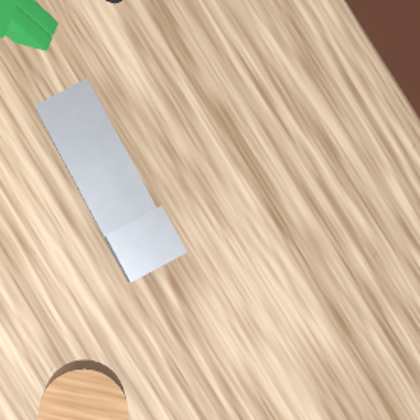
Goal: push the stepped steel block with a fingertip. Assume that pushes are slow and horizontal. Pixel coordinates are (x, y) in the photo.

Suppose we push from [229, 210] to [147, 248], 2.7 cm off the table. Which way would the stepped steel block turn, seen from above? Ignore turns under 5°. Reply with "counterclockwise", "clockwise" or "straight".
clockwise
